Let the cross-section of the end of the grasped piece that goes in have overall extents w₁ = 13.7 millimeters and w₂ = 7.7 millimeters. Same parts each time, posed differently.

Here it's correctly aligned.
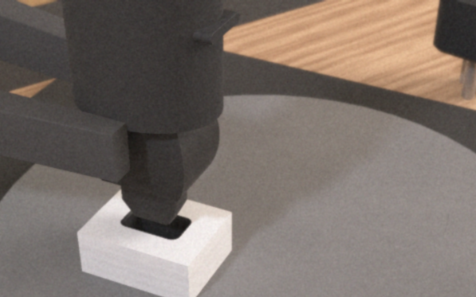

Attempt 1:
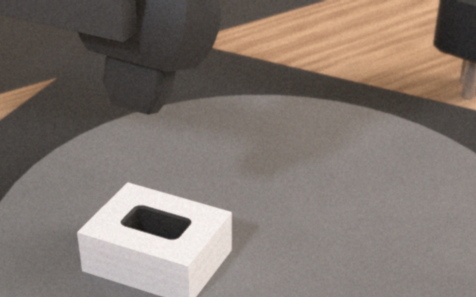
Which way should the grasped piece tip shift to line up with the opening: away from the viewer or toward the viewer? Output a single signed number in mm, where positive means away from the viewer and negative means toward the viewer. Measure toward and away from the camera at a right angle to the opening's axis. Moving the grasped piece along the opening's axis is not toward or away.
-1.8
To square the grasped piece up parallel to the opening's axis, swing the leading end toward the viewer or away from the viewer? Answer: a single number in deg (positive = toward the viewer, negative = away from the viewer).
-18.3
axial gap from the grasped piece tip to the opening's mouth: 29.3 mm

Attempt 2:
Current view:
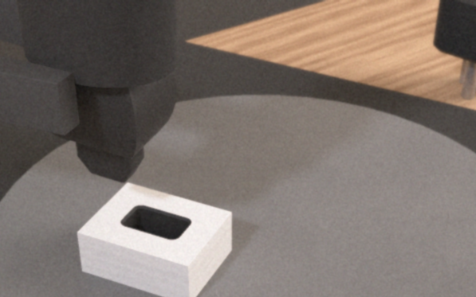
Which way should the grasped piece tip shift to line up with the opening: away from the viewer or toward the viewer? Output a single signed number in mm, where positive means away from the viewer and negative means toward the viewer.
-4.2
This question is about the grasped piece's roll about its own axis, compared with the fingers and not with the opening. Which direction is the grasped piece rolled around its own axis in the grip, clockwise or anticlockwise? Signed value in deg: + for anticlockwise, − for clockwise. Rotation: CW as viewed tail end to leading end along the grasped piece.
0.1
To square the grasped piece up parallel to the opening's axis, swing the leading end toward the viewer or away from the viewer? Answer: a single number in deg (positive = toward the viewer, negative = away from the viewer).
2.1
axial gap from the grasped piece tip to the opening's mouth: 11.8 mm

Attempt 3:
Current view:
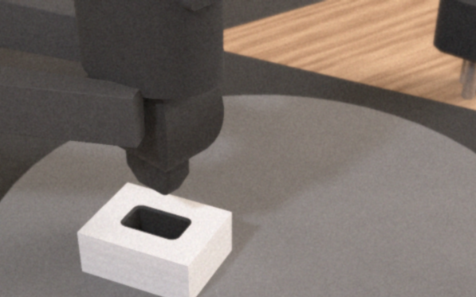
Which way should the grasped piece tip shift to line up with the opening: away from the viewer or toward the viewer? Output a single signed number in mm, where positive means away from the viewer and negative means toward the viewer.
-1.6
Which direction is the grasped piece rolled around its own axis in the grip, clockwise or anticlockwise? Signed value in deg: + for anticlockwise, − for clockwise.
-27.3
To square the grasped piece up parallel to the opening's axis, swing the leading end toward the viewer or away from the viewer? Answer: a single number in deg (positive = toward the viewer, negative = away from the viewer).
0.0
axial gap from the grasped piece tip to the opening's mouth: 9.7 mm

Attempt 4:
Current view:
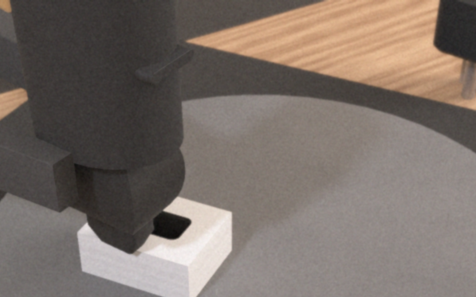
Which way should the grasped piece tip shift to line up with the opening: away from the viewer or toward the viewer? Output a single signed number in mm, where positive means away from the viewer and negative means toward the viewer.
6.9
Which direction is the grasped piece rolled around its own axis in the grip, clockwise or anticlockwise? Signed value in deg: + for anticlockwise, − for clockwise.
0.0
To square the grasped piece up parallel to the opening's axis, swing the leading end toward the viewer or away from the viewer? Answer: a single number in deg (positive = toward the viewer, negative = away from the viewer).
2.0
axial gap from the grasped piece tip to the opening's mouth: 0.4 mm
